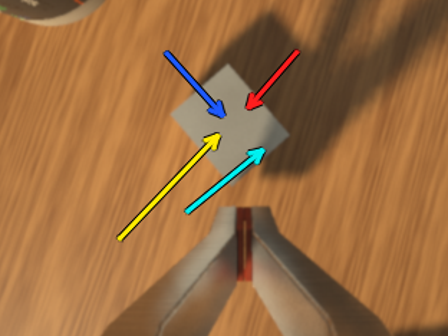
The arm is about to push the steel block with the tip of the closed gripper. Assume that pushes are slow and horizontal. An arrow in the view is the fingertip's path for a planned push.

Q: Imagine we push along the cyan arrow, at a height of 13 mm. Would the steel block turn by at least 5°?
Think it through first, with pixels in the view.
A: The push goes from (187, 211) to (262, 150).
In the view, it goes mostly right.
The center of mass is at (230, 122).
The push's line passes below the center of mass.
Pushing right, below the center of mass, turns it counterclockwise.
Answer: Yes.
